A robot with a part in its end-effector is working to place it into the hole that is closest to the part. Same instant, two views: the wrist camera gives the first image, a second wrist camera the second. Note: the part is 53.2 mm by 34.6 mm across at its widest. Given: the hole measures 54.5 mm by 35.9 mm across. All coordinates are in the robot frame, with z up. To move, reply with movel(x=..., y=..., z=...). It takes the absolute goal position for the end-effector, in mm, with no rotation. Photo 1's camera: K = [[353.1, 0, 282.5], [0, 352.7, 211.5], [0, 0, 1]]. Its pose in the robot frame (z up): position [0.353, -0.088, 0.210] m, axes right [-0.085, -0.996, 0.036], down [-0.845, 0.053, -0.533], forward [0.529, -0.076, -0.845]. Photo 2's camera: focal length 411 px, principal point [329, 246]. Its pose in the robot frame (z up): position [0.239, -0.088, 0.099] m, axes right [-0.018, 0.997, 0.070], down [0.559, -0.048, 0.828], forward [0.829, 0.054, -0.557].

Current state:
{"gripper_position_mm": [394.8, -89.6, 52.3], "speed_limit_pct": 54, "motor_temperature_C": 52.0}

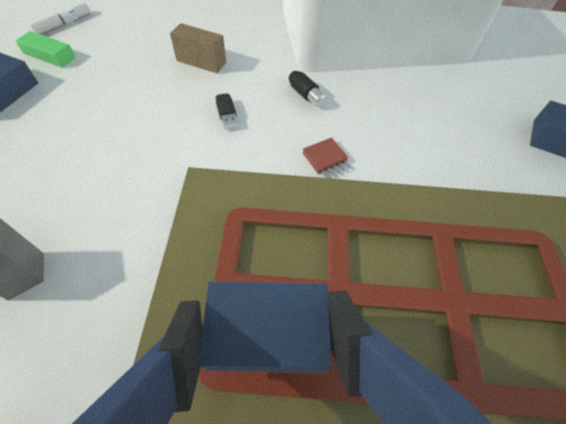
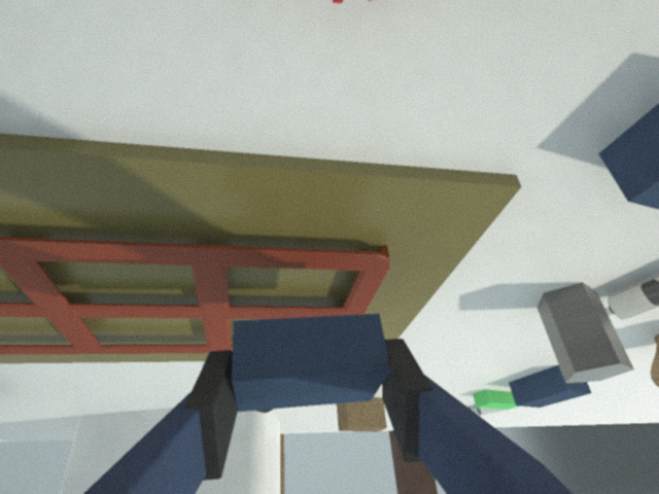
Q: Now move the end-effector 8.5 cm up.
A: movel(x=394.8, y=-89.6, z=137.3)
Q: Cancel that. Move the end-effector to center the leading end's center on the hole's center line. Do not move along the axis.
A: movel(x=401.3, y=-95.1, z=52.3)
